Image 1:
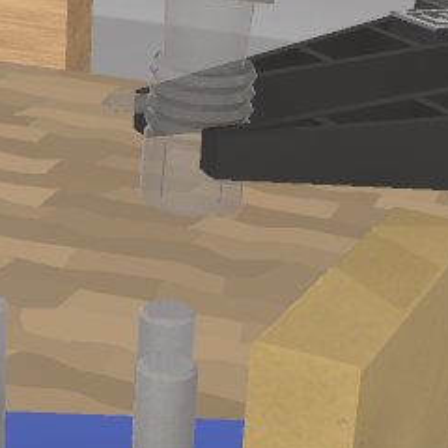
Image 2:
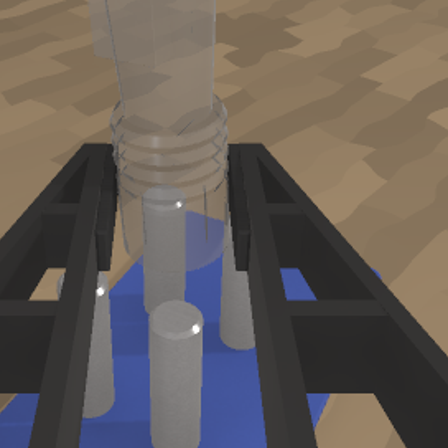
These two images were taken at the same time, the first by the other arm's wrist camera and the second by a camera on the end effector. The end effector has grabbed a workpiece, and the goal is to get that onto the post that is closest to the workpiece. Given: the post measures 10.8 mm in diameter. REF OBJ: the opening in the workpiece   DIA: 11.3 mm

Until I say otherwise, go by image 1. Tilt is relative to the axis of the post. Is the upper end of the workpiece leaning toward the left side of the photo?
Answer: No
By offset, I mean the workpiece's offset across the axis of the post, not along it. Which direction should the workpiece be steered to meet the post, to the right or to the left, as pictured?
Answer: It should be steered to the left.
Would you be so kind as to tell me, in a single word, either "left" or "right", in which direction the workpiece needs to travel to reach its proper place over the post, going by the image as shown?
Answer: left
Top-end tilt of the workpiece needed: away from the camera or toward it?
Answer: The top end needs tilting 2.7° away from the camera.
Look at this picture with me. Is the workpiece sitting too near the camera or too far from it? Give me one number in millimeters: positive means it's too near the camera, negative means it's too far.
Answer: -1.8 mm
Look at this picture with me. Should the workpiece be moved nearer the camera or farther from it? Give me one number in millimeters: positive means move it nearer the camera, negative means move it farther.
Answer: +1.8 mm
